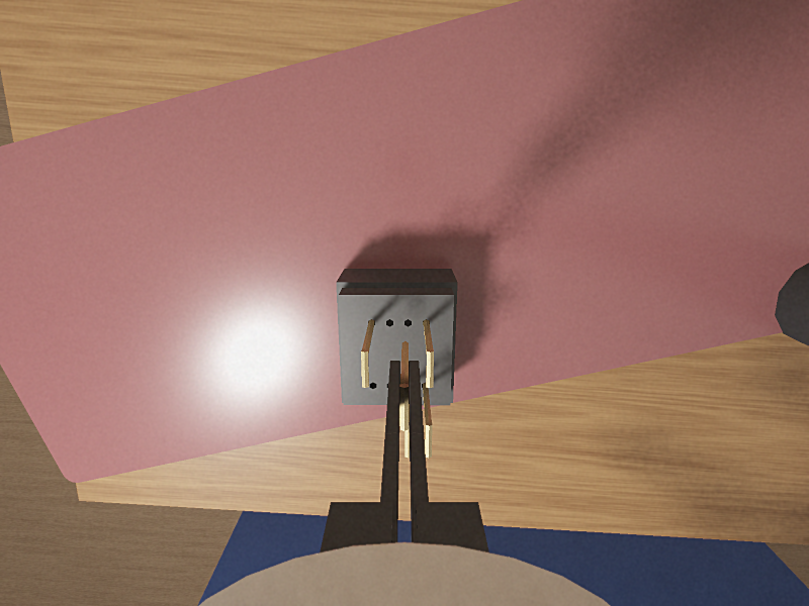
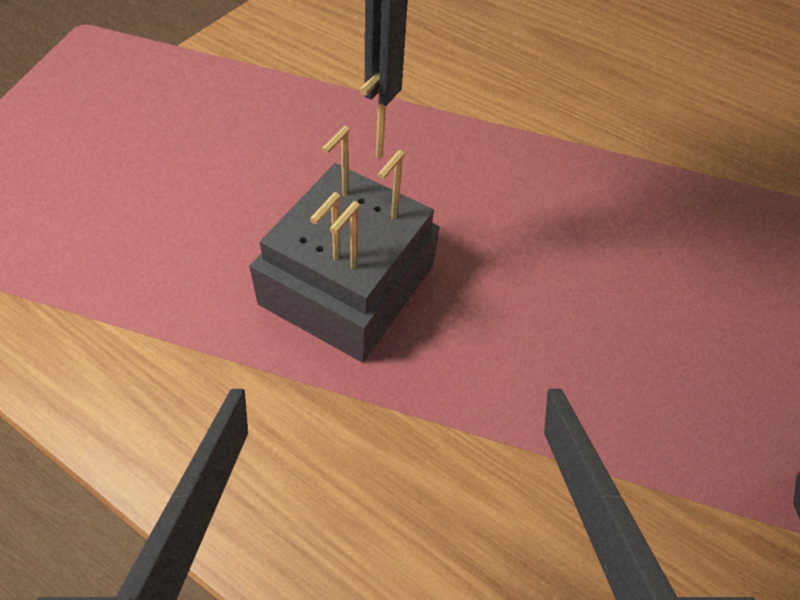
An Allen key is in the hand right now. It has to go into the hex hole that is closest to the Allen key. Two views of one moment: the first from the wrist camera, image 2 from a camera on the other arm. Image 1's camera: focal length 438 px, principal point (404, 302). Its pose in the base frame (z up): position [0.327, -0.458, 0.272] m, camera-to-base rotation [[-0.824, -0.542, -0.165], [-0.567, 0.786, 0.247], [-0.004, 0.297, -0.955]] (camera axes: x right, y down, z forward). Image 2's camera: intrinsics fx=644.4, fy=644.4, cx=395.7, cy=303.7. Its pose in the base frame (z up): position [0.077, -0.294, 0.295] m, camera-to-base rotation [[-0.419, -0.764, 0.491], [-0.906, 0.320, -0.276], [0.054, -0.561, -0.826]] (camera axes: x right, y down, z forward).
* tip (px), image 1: (405, 344)
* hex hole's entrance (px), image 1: (408, 323)
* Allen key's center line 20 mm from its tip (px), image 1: (404, 361)
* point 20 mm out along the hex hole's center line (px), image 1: (408, 336)
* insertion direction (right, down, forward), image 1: [0.00, -0.30, 0.95]
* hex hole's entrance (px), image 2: (377, 208)
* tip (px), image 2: (379, 156)
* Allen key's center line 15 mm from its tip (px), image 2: (380, 131)
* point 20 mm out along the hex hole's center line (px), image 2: (379, 180)
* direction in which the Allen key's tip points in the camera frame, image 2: [-0.06, 0.58, 0.81]
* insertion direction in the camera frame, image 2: [-0.05, 0.56, 0.83]
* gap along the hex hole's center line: 33.8 mm
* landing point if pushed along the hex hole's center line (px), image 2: (377, 205)
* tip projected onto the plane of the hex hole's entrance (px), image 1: (405, 320)

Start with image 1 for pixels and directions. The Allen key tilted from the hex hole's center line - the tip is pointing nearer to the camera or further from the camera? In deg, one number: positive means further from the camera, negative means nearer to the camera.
1

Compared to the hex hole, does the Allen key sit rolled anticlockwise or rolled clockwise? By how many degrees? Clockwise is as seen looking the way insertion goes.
Can't tell exactly from this view: somewhere between 22° clockwise and 16° anticlockwise. I'd look again from closer, or from another side.

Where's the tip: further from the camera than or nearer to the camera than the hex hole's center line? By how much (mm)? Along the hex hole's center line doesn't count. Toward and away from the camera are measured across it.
1.6 mm nearer

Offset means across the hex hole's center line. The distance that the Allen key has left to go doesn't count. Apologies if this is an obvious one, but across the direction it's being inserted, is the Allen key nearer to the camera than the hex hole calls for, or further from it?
nearer
